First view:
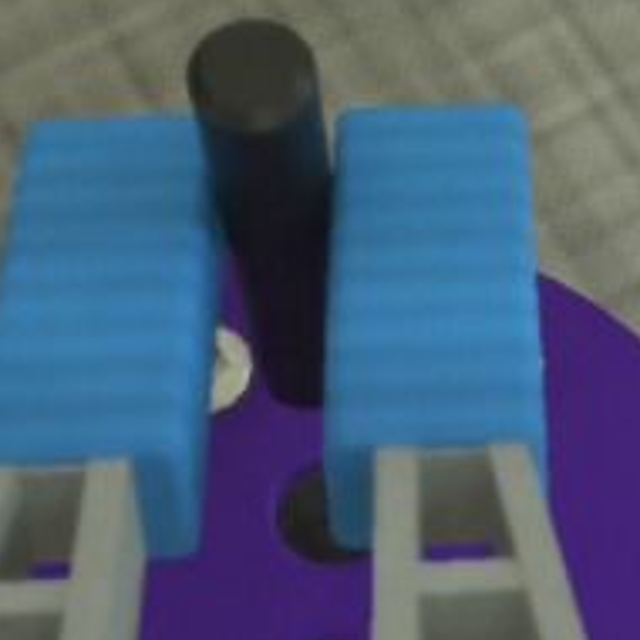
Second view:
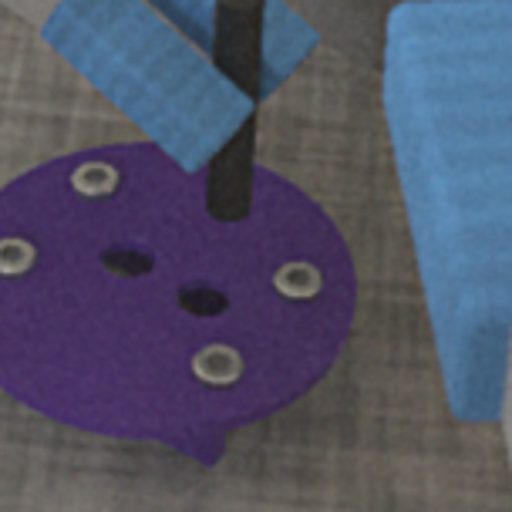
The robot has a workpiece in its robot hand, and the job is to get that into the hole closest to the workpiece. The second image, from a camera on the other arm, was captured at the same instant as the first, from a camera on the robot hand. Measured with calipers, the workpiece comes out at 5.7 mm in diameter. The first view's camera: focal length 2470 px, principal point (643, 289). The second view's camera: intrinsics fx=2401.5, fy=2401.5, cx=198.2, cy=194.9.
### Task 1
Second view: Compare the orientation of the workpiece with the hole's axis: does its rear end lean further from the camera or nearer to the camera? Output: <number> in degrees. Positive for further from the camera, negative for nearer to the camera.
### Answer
0
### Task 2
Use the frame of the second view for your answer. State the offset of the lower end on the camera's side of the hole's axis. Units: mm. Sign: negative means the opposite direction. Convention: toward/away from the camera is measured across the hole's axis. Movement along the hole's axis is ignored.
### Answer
1.5
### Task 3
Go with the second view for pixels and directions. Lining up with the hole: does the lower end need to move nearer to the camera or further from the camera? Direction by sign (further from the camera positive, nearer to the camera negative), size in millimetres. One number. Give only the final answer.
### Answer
1.5
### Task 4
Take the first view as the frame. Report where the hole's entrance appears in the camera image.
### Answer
(330, 508)
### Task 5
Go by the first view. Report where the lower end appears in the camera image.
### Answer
(310, 367)
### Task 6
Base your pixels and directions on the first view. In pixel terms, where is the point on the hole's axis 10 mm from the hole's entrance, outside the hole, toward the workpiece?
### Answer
(317, 452)
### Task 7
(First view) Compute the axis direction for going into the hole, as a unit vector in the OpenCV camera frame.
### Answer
[-0.04, 0.41, 0.91]
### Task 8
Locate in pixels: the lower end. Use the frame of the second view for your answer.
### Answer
(228, 211)
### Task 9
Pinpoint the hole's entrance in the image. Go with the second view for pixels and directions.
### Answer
(204, 294)
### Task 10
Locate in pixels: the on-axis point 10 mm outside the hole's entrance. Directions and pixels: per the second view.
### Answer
(207, 238)
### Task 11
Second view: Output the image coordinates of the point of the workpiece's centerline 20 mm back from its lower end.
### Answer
(235, 86)
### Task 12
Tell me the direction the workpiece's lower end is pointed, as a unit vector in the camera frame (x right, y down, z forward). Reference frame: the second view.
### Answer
[-0.03, 0.73, 0.68]
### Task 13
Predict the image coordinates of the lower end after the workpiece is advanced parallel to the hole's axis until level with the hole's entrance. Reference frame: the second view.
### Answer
(222, 304)
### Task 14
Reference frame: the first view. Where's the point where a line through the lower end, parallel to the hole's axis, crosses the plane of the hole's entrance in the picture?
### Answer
(332, 466)
